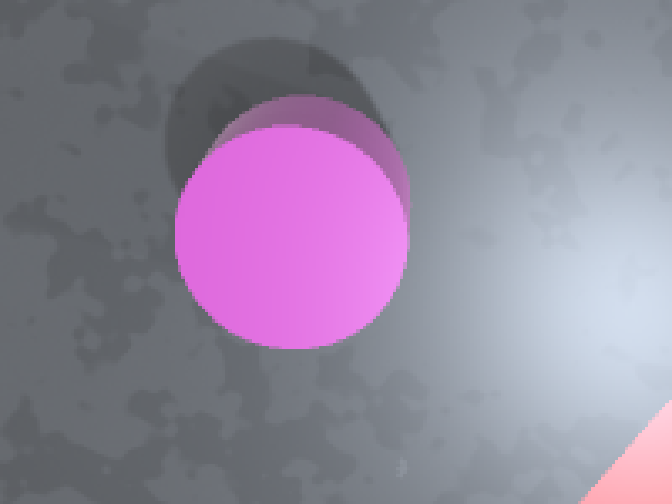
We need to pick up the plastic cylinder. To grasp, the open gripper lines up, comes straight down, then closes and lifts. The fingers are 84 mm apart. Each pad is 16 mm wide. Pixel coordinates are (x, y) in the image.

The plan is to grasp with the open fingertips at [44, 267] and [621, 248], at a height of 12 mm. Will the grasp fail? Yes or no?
No
